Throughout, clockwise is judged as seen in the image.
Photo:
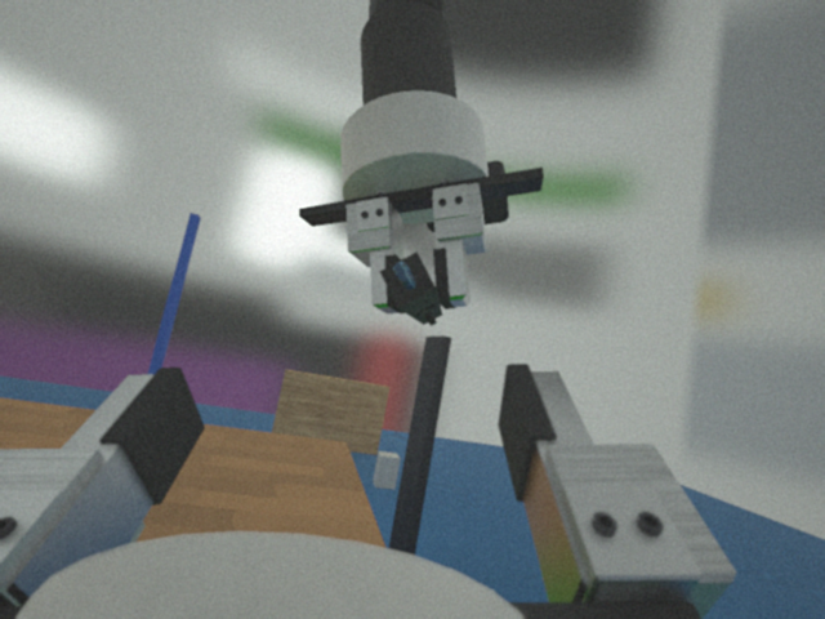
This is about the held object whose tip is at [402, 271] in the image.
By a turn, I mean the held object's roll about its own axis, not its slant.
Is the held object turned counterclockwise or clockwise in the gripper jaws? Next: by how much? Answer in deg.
counterclockwise, 23 deg
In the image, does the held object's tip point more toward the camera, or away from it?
toward
